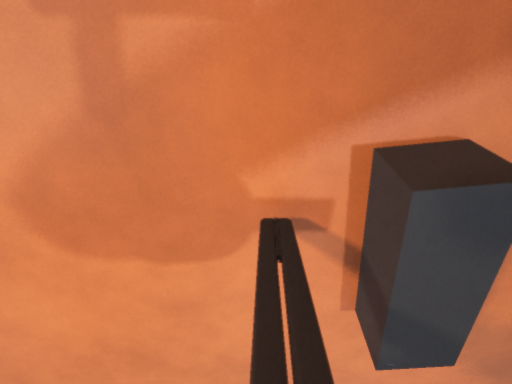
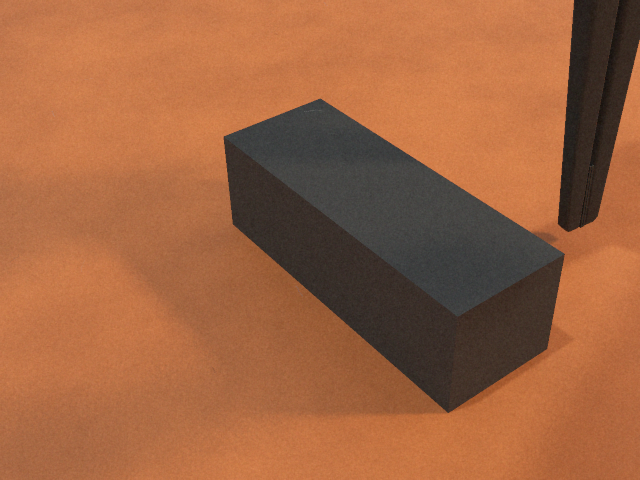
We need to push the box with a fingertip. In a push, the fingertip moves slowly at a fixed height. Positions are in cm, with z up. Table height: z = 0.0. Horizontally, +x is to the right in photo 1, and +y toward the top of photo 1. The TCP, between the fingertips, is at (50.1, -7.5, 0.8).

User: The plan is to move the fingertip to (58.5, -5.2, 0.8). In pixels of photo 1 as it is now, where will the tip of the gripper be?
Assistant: (481, 175)

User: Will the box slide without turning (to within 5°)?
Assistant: No

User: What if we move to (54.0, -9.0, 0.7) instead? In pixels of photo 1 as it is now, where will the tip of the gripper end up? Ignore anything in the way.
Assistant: (354, 244)
